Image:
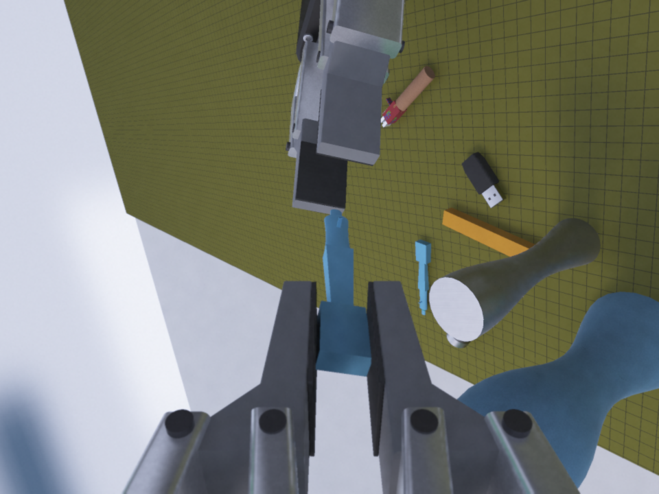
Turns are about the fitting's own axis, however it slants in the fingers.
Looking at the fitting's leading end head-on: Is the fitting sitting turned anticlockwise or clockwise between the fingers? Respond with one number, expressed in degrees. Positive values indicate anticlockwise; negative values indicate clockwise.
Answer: 12

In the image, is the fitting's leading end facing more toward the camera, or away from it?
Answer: away

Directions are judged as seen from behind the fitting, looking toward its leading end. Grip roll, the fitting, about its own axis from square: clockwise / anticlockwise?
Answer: clockwise

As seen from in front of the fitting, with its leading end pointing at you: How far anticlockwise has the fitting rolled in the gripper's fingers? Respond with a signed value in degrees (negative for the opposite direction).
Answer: 12
